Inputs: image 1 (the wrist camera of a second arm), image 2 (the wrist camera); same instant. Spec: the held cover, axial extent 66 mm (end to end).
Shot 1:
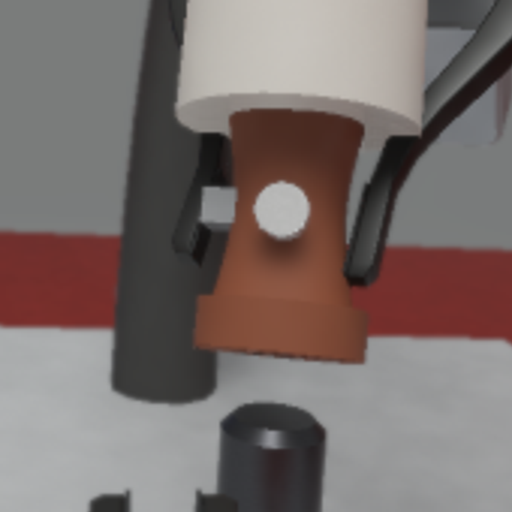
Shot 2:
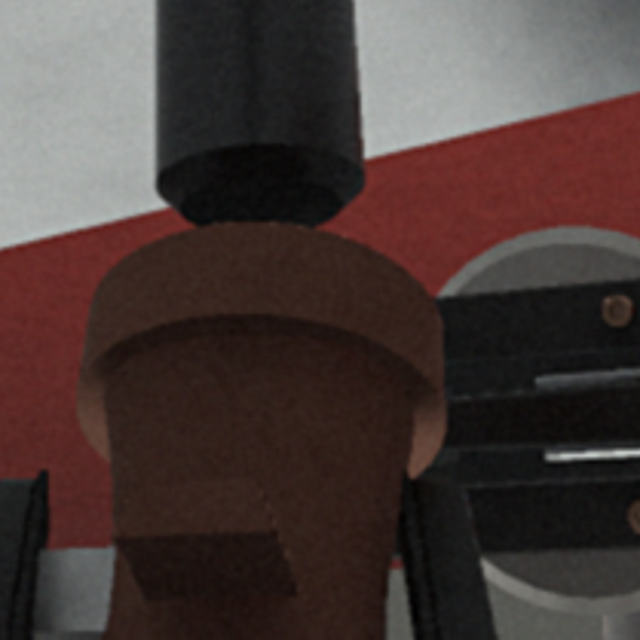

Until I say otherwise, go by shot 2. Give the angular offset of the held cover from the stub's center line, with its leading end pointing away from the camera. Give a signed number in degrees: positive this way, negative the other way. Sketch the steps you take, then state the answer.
If it were straight, the held cover would be seen about 73° from end-on
It's seen about 56° from end-on
Its rear end leans 73 - 56 = 17° towards the camera, so its leading end points away from the camera
So: 17

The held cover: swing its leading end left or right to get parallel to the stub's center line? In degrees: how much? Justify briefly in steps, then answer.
Leading end at (264, 328)
20 mm back along its center line: (250, 574)
If it were straight, that would be at (273, 602)
The difference has a component of 21.3 px left
At about 14.23 px/mm, that's 21.3 / 14.23 = 1.5 mm
Its rear end leans asin(1.5 / 20) = 4° that way, so its leading end points right
So: 4° left
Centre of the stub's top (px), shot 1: (274, 416)
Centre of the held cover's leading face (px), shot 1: (278, 356)
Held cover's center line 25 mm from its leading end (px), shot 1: (290, 202)
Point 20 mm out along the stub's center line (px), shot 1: (283, 294)
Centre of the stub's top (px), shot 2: (261, 208)
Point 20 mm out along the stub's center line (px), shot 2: (269, 461)
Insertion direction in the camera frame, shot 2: [-0.02, -0.86, 0.52]
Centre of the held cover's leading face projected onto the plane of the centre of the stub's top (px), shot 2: (261, 208)
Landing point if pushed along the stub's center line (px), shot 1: (274, 416)

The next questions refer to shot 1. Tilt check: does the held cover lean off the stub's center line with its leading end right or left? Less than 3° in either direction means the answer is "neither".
neither
